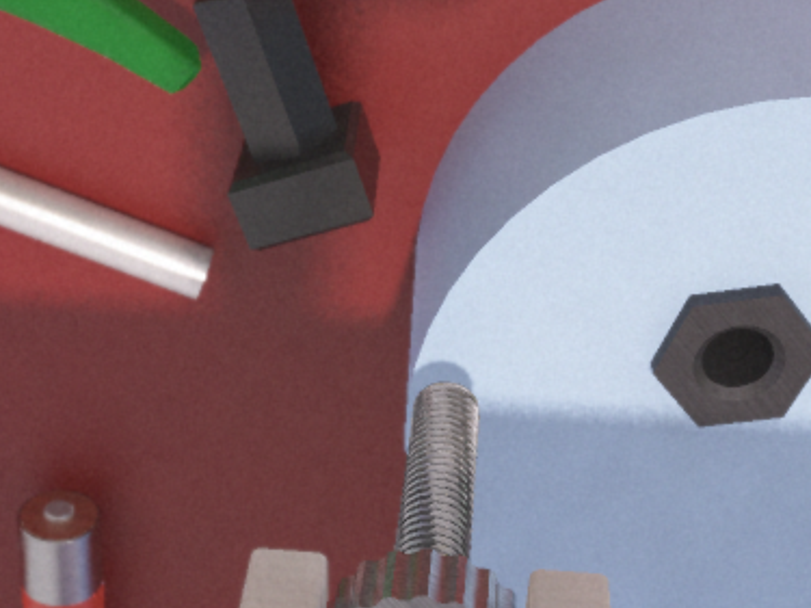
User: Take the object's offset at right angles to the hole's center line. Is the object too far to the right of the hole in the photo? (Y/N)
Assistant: N
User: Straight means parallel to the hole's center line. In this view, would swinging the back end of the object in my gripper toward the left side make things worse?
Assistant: Yes
